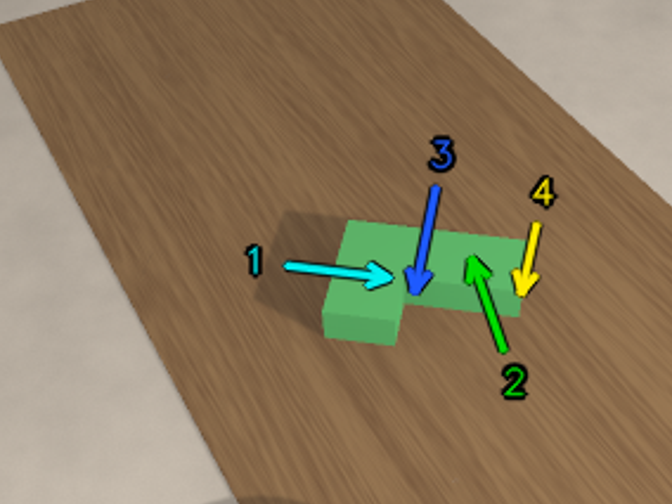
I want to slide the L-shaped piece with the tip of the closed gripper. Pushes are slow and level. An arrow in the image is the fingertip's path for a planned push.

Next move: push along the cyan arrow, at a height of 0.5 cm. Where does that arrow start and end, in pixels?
From [287, 265] to [388, 277]

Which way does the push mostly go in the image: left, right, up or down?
right

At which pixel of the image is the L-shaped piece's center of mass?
[417, 276]

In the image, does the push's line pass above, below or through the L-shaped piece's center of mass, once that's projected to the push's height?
Through it

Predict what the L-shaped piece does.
It slides along with almost no turn.
